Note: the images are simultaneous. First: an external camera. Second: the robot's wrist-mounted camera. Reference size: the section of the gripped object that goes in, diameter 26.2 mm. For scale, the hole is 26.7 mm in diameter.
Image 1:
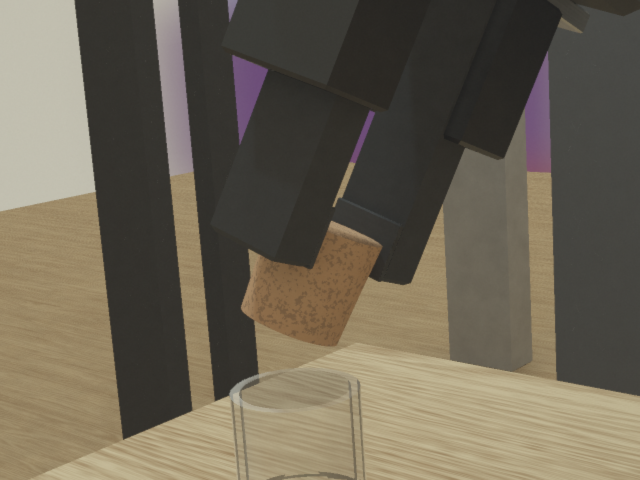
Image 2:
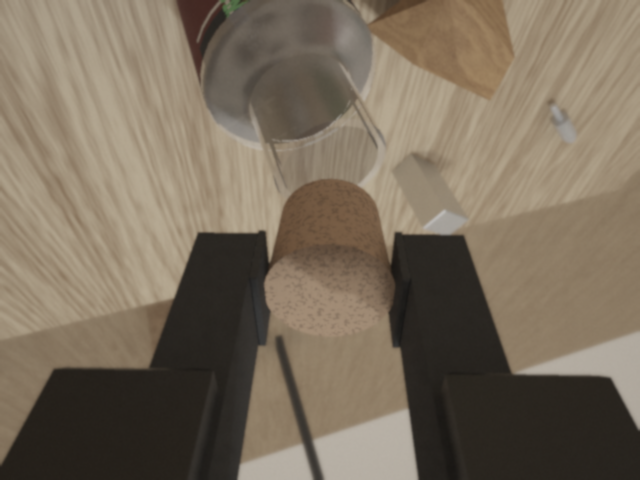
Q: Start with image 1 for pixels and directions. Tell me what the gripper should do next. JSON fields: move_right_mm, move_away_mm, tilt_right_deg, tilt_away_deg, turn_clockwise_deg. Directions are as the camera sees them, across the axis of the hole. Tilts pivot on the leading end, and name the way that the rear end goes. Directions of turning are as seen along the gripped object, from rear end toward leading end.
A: {"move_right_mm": 0.2, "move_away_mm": -6.5, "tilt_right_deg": -25, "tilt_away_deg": -4, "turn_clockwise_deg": 0}
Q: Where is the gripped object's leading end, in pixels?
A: [289, 325]
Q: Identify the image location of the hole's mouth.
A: [295, 388]
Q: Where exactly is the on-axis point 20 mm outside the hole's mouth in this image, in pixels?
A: [288, 307]
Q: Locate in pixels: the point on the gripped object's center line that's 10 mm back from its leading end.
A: [304, 287]
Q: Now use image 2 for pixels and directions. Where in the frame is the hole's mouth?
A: [331, 165]
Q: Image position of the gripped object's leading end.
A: [330, 220]
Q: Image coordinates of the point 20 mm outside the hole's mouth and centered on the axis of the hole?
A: [357, 224]
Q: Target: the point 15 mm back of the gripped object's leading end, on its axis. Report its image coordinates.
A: [329, 259]
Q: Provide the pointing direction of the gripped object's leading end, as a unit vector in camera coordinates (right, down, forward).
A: [0.02, -0.63, 0.77]
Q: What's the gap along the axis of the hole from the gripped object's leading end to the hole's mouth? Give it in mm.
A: 14 mm
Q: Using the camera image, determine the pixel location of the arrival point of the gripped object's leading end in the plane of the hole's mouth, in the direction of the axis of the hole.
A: [313, 181]
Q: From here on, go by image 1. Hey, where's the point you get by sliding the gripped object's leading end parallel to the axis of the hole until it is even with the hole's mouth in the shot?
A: [293, 380]
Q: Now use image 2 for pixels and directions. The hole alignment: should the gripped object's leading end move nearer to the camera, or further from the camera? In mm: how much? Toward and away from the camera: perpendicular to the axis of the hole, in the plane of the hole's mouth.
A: Nearer, 3 mm
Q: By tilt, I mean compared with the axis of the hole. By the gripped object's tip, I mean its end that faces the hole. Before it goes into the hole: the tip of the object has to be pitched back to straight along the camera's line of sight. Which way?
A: Toward the lens
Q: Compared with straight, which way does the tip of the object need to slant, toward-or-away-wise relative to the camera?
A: Toward the camera
